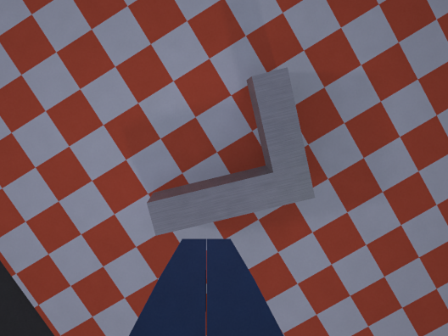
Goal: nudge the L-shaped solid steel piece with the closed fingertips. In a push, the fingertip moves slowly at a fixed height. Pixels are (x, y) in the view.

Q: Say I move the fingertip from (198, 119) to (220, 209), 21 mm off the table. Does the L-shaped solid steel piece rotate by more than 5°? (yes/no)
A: yes
